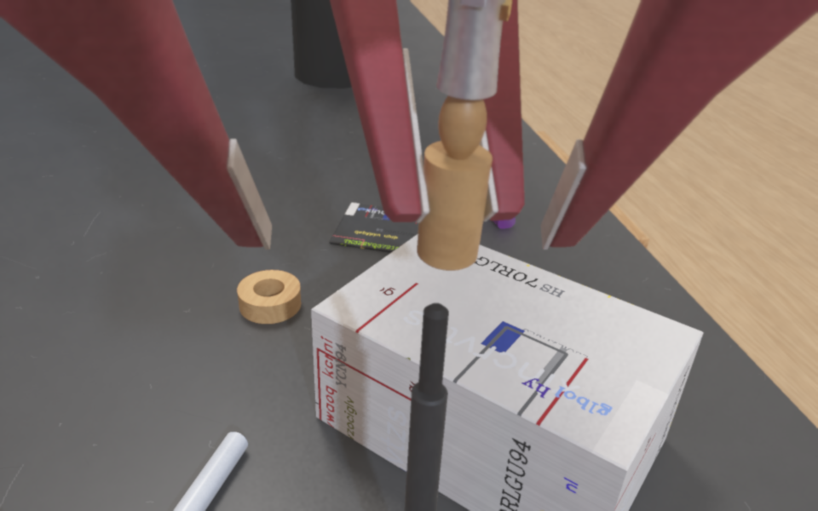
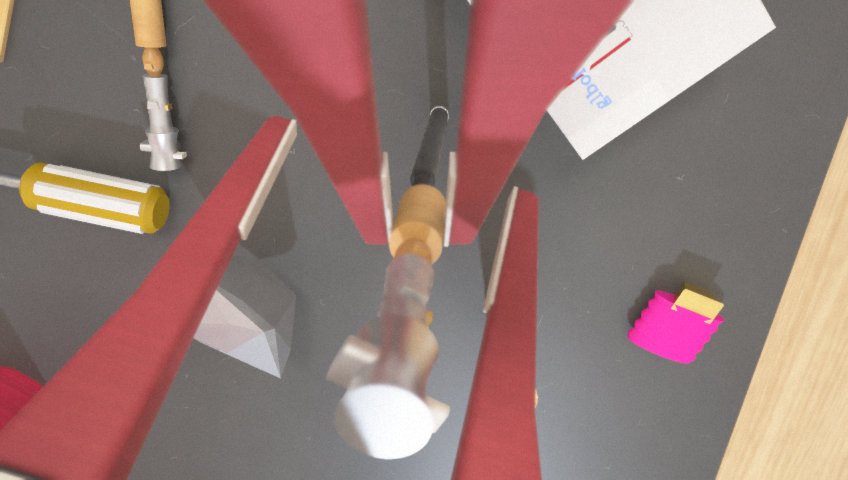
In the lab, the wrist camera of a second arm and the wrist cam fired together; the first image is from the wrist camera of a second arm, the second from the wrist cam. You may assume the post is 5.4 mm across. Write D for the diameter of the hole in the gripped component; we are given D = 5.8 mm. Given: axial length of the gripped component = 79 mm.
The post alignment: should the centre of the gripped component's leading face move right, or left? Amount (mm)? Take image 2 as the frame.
left, 1.9 mm
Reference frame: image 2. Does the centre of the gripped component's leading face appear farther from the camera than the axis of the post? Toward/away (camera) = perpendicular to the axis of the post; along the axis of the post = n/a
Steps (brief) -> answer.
Image 2: leading end at (422, 205), post at (415, 207)
Image 1: leading end at (446, 253), post at (436, 306)
Let g be the gap along the axis, d the offset away from image 2's camera, and s the offset to the right in image 2
s ≈ 1.9 mm
In image 2 it looks -1.0 mm out along the axis: 0.38 g + 0.92 d - 0.01 s = -1.0
In image 1 it looks 11.1 mm out along the axis: 0.8 g - 0.6 d + 0.07 s = 11.1
Solving: g = 9.9 mm, d = -5.1 mm
=> no
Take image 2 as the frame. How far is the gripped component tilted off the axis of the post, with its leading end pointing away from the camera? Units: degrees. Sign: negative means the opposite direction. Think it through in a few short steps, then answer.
Leading end at (422, 205)
50 mm back along its center line: (403, 313)
If it were straight, that would be at (400, 301)
The difference has a component of 11.2 px farther from the camera
At about 4.39 px/mm, that's 11.2 / 4.39 = 2.6 mm
Its tail end leans asin(2.6 / 50) = 3° that way, so its leading end points closer to the camera
=> -3
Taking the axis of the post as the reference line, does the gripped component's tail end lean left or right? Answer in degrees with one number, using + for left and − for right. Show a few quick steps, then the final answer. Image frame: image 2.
Leading end at (422, 205)
50 mm back along its center line: (403, 313)
If it were straight, that would be at (400, 301)
The difference has a component of 5.0 px right
At about 5.17 px/mm, that's 5.0 / 5.17 = 1.0 mm
Its tail end leans asin(1.0 / 50) = 1° that way, so its leading end points left
=> -1
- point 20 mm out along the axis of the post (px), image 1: (443, 223)
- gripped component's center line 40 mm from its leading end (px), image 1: (469, 63)
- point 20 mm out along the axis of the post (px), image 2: (407, 236)
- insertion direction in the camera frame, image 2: [0.09, -0.43, 0.90]
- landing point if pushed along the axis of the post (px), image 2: (425, 193)
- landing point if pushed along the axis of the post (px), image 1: (443, 292)
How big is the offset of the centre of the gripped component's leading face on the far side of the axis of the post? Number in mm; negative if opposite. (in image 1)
5.3
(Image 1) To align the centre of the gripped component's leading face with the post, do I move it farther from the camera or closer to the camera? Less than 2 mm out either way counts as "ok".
closer
